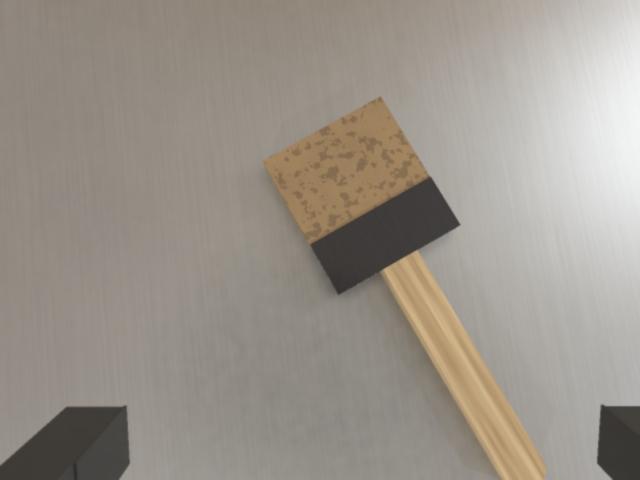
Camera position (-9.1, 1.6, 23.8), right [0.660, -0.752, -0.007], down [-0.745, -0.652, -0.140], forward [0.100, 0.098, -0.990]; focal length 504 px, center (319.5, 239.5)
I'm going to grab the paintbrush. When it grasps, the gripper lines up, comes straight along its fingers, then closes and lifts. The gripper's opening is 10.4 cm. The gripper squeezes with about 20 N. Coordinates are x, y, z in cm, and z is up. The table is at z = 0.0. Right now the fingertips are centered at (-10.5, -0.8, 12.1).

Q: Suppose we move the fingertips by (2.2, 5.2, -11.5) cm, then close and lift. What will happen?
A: A finger hits the paintbrush on the way in.

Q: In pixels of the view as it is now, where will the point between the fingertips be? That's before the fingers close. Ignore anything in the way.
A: (288, 259)

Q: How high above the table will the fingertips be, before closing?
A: 0.6 cm
